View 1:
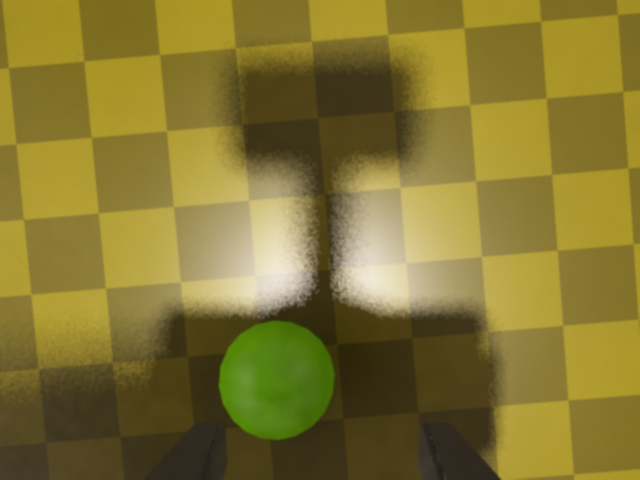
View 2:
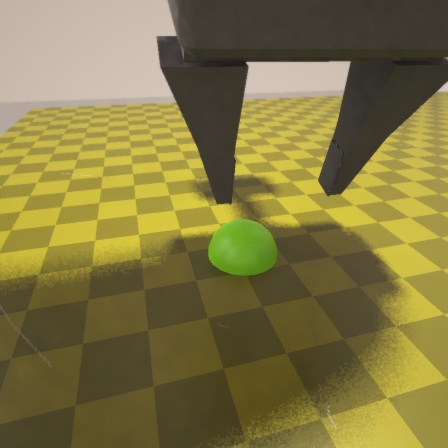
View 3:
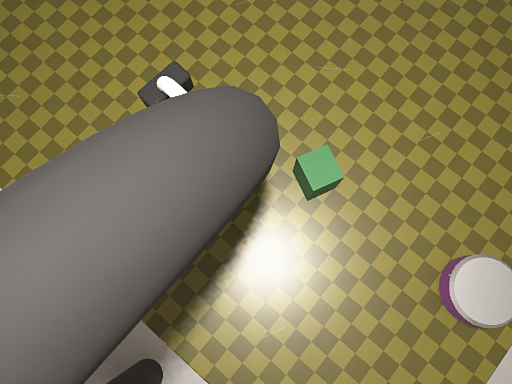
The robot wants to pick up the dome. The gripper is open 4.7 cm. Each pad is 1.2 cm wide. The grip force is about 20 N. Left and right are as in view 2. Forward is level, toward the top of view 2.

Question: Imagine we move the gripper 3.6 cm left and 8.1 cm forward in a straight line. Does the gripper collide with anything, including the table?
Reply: No
